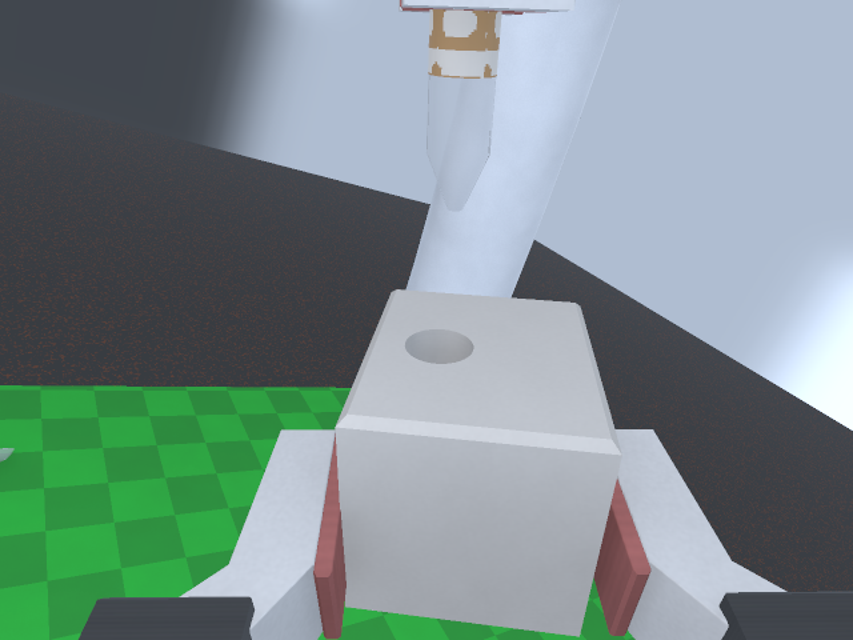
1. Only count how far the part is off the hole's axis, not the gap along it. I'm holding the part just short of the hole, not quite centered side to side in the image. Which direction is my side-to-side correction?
Leftward.

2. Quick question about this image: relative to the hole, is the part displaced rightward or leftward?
It's displaced rightward.
